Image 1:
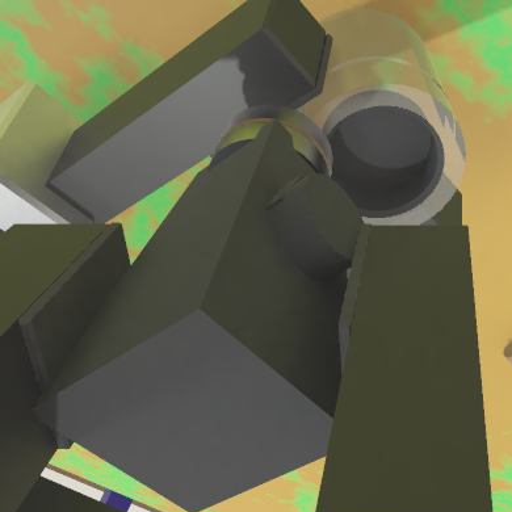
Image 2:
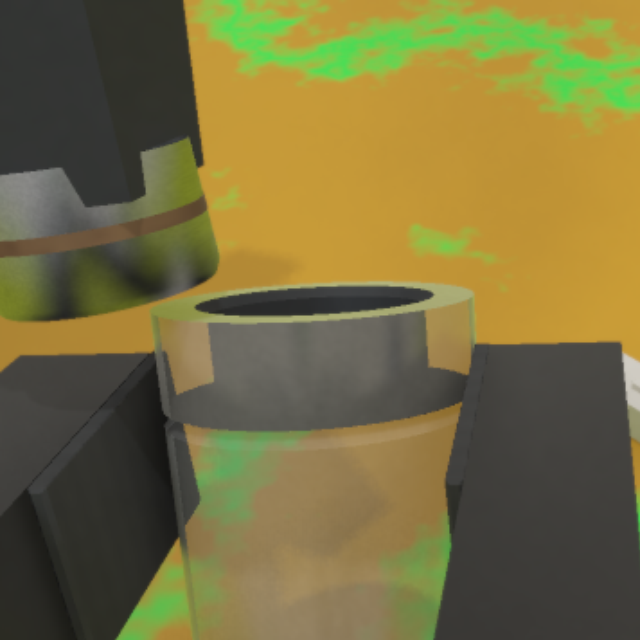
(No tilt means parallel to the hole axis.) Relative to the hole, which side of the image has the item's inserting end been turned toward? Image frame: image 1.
Right
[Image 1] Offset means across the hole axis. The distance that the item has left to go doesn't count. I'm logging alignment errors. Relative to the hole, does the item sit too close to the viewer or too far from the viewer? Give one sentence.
It sits too close to the viewer.
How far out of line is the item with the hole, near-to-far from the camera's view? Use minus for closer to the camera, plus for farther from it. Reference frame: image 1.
-6 mm
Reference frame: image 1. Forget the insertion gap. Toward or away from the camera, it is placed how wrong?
Too much toward the camera
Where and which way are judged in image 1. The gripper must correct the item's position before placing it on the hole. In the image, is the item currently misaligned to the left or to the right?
To the left
